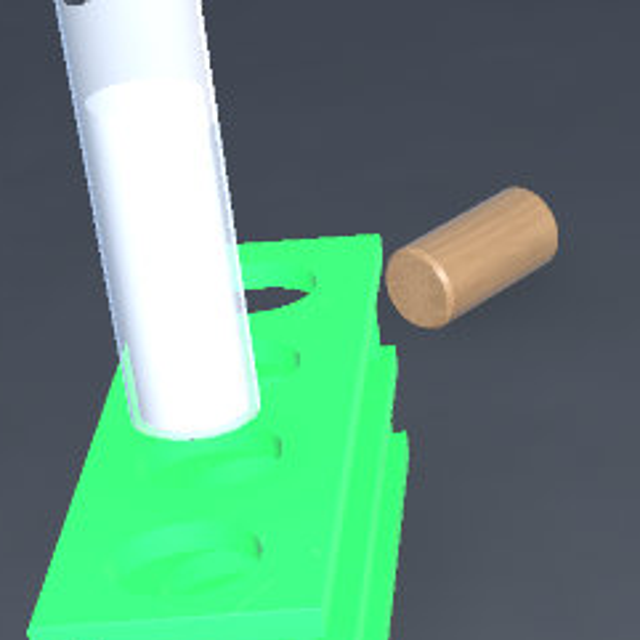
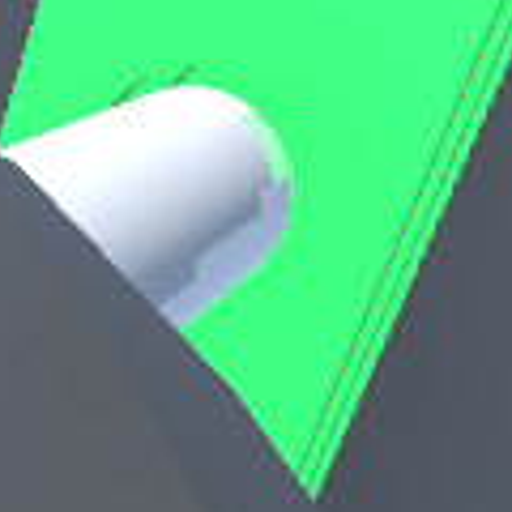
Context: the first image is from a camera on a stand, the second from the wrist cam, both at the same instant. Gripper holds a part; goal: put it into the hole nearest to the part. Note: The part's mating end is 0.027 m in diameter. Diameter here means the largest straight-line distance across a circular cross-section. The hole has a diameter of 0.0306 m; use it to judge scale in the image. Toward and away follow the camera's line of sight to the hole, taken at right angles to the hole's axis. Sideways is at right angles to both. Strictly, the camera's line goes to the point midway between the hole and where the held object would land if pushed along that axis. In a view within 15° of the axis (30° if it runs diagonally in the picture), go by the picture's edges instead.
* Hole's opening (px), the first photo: x=211, y=456
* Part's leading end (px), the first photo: x=196, y=415
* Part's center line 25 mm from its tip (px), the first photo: x=178, y=303
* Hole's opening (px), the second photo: x=196, y=176
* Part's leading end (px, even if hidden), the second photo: x=187, y=191
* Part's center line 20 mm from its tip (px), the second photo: x=138, y=218
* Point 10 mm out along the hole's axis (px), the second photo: x=175, y=188
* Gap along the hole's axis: 9.7 mm
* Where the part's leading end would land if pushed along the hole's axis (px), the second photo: x=207, y=179
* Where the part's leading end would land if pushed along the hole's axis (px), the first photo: x=204, y=456
